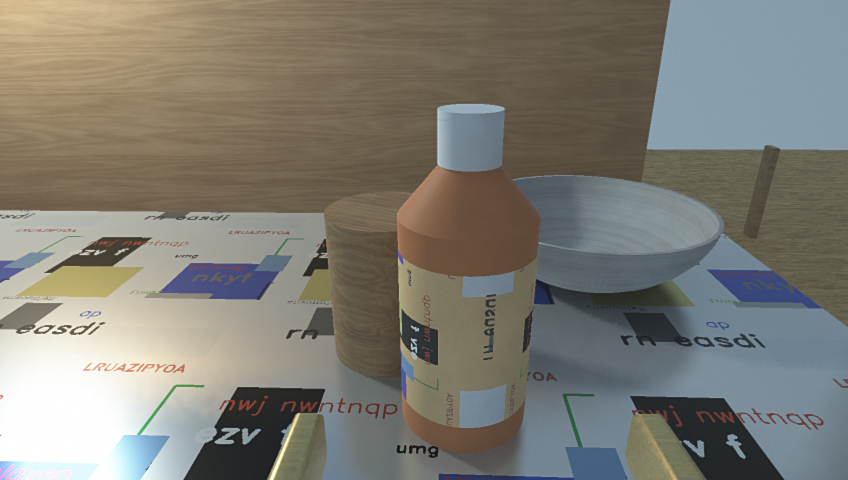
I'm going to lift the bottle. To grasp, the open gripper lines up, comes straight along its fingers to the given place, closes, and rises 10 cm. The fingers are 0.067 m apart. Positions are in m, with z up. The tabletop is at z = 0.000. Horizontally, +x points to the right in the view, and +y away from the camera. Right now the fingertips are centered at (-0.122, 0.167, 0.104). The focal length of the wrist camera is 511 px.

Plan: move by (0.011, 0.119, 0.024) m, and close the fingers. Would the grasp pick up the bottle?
No.
